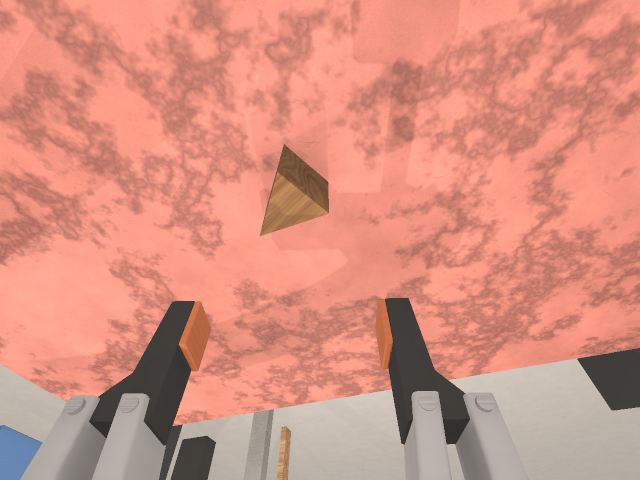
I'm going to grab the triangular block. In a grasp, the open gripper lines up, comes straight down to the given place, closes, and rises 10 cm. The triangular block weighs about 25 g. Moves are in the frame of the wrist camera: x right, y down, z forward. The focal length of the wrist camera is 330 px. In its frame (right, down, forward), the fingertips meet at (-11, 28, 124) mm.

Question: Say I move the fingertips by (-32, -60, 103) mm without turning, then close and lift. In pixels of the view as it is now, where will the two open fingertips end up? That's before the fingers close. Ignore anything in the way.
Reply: (212, 194) and (304, 192)

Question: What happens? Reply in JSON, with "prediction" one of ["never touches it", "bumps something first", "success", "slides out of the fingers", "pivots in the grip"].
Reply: {"prediction": "bumps something first"}

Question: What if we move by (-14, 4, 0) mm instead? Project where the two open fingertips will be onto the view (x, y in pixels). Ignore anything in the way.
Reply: (170, 326) and (339, 323)

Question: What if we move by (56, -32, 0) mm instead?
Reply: (355, 230) and (526, 227)

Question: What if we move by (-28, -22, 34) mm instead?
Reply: (173, 254) and (305, 252)

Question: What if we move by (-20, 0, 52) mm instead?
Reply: (201, 293) and (321, 291)

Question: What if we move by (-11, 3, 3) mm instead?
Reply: (180, 320) and (345, 318)

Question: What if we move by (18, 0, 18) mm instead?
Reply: (261, 305) and (410, 303)

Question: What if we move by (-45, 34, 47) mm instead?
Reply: (151, 360) and (274, 358)

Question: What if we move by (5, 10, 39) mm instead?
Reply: (243, 318) and (372, 316)
